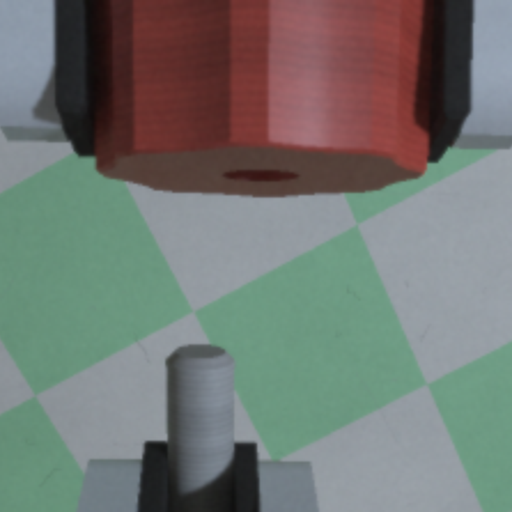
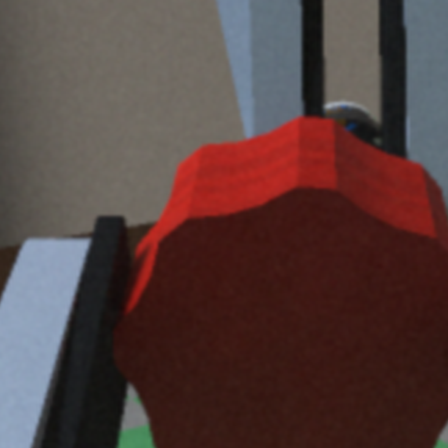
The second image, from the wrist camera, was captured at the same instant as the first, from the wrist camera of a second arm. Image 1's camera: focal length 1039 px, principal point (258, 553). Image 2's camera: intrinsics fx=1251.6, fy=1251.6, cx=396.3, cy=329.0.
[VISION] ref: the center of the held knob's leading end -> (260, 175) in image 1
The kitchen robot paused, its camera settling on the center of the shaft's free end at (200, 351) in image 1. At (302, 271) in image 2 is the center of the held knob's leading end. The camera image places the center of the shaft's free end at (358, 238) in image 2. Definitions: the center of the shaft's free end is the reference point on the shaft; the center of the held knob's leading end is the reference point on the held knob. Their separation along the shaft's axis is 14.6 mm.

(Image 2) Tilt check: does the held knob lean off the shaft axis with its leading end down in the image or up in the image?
Up

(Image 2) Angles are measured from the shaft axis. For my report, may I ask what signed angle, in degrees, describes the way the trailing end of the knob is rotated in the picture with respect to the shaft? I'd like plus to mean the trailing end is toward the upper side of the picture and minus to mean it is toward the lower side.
-15°

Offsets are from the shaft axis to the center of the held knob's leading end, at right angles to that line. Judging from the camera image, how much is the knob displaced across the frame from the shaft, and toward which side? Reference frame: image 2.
4.9 mm toward the left

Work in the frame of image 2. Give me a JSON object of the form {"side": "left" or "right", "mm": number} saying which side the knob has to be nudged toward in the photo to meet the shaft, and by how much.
{"side": "right", "mm": 4.9}

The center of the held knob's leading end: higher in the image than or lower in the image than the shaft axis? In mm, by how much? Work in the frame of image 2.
0.3 mm lower

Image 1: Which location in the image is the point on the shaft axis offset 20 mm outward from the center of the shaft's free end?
(199, 103)

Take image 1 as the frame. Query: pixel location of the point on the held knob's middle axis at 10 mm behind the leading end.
(261, 43)

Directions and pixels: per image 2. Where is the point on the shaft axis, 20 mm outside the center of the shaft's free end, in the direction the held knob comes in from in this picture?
(364, 279)

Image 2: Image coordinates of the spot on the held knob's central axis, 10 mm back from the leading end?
(301, 329)

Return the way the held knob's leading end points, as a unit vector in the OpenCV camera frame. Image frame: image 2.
[-0.06, -0.48, 0.87]

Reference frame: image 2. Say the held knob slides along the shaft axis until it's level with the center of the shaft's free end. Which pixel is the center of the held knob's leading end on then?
(305, 242)

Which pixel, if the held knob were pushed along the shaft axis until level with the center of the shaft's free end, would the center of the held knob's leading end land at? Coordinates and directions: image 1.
(256, 350)

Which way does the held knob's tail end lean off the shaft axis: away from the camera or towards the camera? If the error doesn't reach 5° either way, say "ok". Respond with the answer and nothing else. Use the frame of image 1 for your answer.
Away

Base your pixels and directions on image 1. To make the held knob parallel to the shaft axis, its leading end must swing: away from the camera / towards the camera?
Away
